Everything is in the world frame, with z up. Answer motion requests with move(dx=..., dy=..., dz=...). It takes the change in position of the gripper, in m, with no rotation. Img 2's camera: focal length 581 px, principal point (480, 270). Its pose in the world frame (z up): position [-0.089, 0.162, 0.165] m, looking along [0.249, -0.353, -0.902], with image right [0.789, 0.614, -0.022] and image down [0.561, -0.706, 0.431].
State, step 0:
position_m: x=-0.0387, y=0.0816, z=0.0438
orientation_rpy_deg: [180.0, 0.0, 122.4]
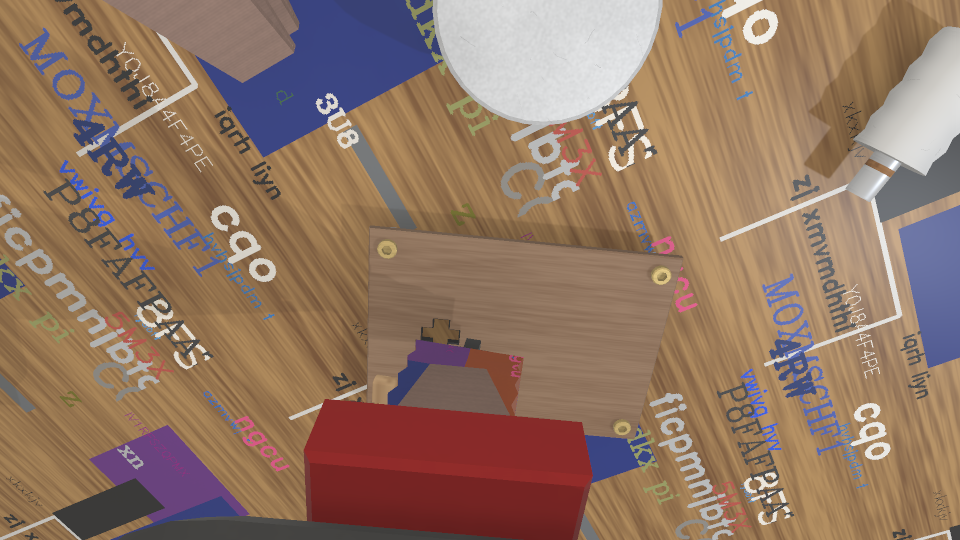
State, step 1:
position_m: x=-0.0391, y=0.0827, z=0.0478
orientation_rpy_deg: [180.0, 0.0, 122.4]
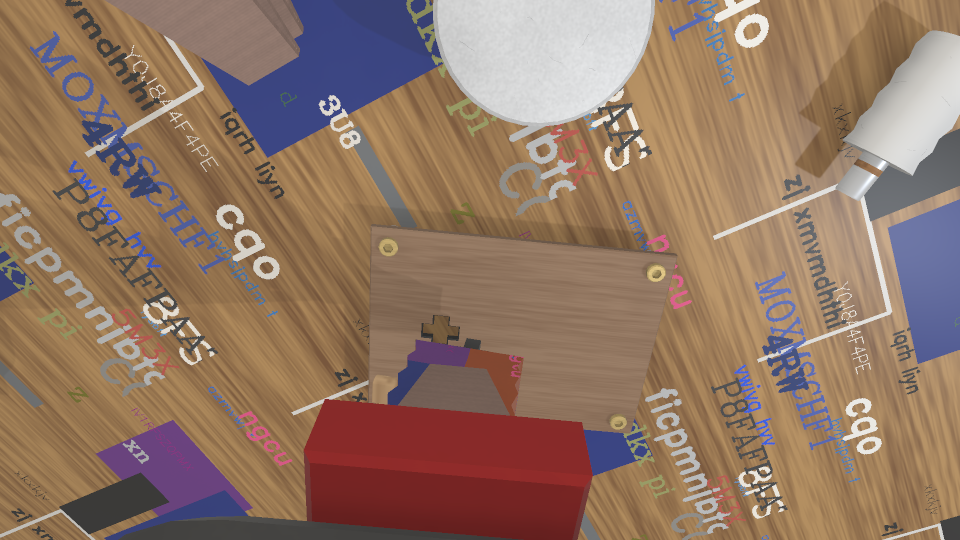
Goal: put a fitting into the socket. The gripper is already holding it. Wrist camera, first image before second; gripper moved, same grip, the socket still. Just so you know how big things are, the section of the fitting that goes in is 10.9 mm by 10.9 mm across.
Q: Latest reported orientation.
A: [180.0, 0.0, 122.4]
